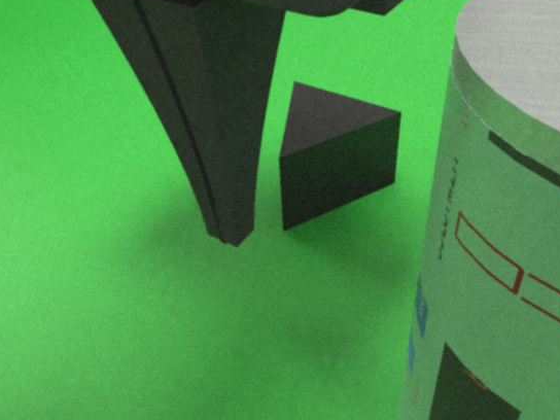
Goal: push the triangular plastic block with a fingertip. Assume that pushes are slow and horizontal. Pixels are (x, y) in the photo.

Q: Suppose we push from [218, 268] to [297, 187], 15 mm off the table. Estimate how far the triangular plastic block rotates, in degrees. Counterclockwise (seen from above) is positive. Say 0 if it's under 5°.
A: 0
